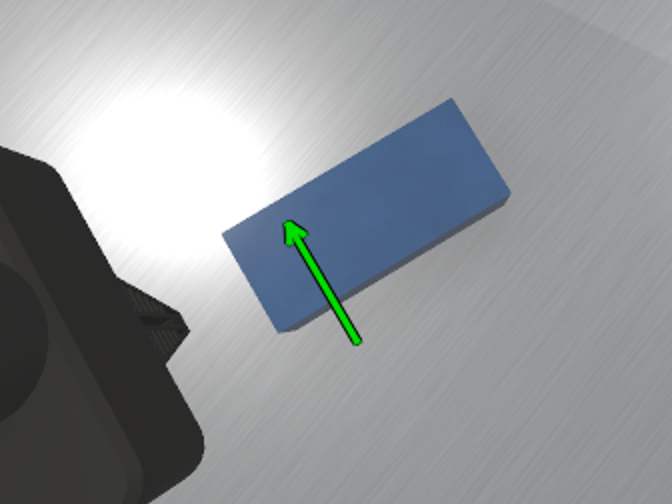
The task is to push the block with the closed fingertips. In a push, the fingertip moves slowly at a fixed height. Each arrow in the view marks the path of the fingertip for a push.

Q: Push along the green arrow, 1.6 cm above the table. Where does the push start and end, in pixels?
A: From (357, 341) to (288, 224)

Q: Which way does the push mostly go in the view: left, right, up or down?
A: up

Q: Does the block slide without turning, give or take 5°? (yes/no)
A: no
